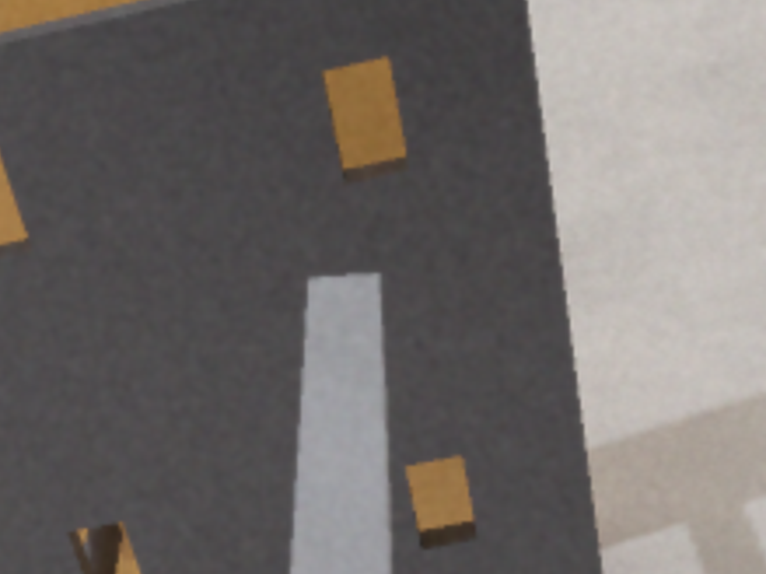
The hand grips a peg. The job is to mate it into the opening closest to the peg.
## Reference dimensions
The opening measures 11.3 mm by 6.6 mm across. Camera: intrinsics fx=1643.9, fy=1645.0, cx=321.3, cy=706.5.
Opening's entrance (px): [366, 122]
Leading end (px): [348, 335]
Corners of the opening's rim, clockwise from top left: [321, 72], [388, 57], [409, 170], [344, 184]
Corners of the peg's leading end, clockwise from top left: [308, 278], [379, 273], [385, 390], [318, 394]
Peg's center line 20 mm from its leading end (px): [347, 441]
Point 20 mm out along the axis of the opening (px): [373, 195]
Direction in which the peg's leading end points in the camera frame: [0.02, -0.58, 0.81]
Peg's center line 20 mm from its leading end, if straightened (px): [354, 447]
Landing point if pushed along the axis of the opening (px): [340, 199]

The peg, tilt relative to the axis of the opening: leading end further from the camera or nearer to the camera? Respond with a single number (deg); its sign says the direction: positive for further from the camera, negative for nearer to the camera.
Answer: 2

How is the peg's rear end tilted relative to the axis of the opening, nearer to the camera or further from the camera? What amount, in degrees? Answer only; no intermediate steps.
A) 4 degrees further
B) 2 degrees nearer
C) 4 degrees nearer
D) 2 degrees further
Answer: B

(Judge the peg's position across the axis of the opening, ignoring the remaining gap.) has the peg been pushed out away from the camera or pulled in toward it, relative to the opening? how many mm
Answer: pushed out away from the camera, 7 mm

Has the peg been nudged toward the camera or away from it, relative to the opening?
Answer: Away from it

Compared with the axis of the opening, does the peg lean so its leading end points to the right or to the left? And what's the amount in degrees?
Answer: Right, 1 degree

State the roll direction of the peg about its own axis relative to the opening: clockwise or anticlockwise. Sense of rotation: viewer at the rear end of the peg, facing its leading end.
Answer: Clockwise

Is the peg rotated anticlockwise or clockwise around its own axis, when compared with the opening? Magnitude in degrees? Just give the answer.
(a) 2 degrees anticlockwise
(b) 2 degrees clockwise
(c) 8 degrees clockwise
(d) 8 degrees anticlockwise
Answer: c
